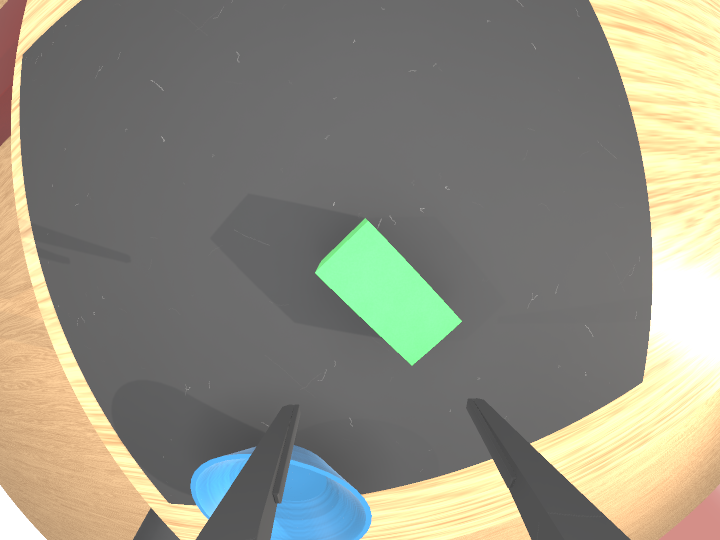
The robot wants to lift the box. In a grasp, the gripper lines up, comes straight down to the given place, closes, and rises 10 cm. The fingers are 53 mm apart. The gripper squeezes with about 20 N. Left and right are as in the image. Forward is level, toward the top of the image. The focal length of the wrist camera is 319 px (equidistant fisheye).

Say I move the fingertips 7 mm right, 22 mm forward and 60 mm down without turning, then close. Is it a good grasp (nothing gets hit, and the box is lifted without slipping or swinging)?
Yes

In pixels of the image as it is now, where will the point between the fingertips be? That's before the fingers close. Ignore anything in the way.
(389, 290)

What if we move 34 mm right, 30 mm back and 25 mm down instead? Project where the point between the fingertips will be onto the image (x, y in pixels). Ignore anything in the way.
(454, 423)

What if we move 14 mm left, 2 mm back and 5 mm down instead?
(339, 404)
